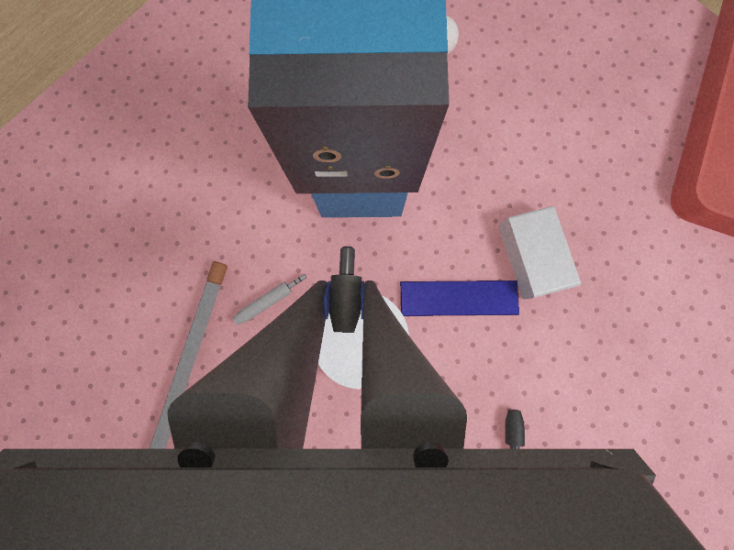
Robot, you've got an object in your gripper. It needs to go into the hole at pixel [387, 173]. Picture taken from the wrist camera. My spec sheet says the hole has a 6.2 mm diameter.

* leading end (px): [347, 247]
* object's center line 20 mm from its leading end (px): [345, 301]
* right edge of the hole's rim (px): [394, 173]
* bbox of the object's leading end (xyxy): [342, 246, 353, 248]
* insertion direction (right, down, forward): [-0.01, -0.99, 0.14]
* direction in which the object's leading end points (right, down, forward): [0.04, -0.99, 0.14]
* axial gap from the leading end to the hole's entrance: 30.6 mm
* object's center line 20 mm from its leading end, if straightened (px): [347, 301]
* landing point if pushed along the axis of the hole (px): [347, 168]
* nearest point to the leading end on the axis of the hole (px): [388, 249]
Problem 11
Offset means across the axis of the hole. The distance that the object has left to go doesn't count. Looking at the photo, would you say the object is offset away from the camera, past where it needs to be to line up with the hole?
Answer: No
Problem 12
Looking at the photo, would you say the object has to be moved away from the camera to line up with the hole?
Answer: Yes
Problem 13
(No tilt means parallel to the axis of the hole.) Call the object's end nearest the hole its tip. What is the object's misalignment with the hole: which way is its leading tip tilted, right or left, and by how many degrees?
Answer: Right, 3 degrees
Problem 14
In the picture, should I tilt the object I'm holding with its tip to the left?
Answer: Yes
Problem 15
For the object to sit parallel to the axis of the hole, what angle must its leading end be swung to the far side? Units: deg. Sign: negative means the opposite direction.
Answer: 0
